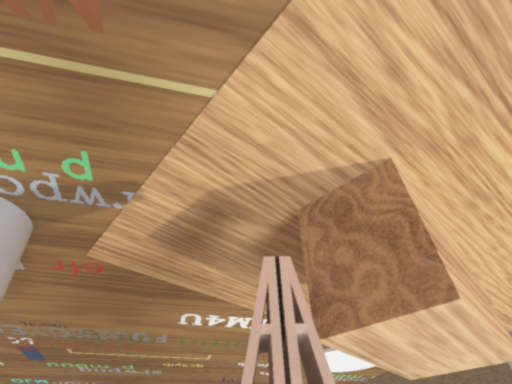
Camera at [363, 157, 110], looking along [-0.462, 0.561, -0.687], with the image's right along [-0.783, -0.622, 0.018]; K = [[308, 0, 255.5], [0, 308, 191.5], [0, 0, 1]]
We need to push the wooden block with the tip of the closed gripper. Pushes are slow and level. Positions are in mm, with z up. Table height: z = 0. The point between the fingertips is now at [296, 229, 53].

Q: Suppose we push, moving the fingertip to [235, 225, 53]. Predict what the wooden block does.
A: It slides along with almost no turn.

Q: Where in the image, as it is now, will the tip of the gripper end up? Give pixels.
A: [385, 303]

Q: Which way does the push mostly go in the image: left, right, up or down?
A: right

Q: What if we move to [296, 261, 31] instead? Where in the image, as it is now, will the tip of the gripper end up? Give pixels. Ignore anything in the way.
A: [227, 251]

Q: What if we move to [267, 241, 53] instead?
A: [308, 298]

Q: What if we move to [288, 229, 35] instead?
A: [287, 231]

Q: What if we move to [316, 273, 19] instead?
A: [180, 227]
